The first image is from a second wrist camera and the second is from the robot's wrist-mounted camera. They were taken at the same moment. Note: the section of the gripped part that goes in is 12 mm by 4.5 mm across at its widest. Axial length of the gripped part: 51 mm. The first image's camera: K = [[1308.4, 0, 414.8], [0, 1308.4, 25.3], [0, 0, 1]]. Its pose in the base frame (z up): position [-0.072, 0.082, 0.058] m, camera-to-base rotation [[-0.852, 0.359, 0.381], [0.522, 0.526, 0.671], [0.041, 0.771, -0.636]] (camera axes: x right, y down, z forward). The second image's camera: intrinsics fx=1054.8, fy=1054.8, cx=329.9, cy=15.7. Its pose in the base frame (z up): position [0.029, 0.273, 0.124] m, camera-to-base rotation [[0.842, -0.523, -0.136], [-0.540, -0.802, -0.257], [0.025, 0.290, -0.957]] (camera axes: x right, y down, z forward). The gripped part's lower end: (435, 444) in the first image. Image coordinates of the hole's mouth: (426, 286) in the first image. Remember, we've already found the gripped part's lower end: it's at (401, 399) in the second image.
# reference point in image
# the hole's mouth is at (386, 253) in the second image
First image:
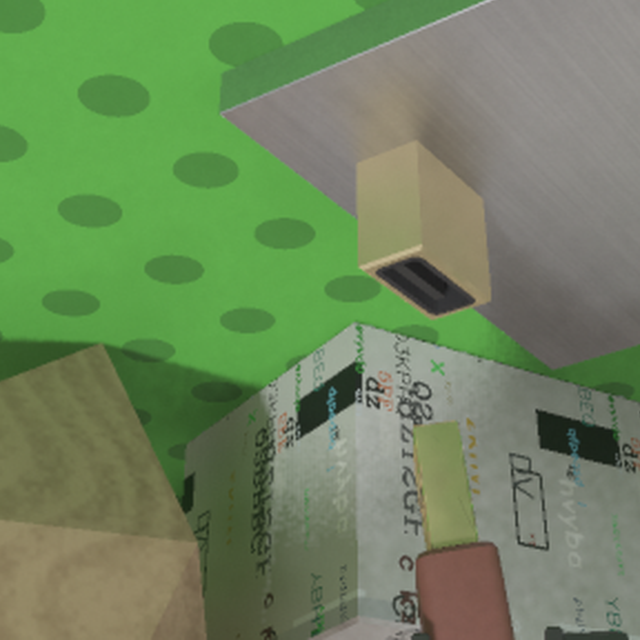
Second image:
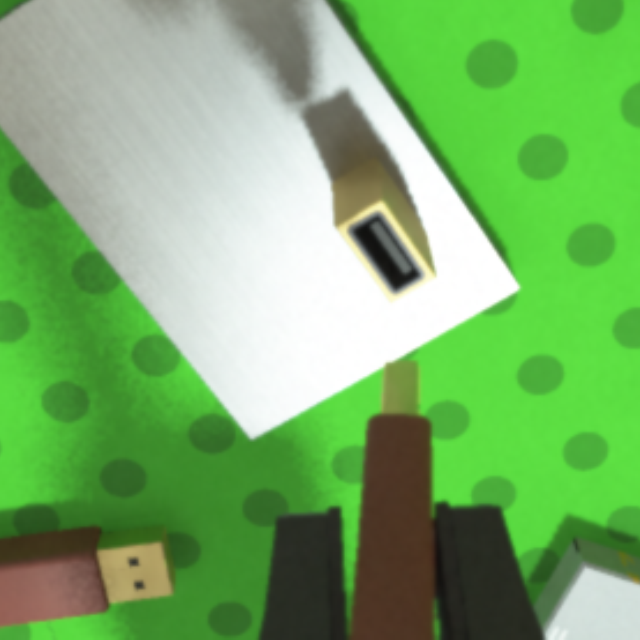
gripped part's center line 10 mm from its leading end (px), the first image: (451, 546)
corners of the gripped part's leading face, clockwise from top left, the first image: (412, 425), (457, 418), (456, 463), (413, 469)
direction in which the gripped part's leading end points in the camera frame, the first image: [-0.15, -0.77, 0.62]
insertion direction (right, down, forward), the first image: [-0.04, -0.77, 0.64]
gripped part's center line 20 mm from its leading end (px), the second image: (398, 511)
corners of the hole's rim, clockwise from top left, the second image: (350, 230), (378, 213), (422, 276), (394, 291)
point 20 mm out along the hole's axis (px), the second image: (398, 331)
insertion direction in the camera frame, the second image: [-0.03, -0.29, 0.96]
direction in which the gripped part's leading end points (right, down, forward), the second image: [0.08, -0.28, 0.96]
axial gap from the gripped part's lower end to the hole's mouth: 22 mm
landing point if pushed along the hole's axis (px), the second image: (388, 304)
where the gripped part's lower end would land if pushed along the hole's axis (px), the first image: (425, 249)

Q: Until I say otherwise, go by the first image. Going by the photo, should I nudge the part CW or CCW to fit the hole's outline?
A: Nudge it 31° CCW.

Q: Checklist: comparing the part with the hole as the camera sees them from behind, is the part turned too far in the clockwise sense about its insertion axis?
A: Yes

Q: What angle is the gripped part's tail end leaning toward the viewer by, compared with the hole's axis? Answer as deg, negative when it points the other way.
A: -1

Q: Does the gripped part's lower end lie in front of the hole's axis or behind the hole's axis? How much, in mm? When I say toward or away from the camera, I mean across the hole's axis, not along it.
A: 9 mm in front

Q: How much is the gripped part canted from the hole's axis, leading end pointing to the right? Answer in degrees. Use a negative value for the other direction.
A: -6

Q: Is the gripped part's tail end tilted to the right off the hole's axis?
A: yes

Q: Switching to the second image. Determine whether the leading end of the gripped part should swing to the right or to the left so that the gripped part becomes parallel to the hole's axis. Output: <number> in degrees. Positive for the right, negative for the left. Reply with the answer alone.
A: -6
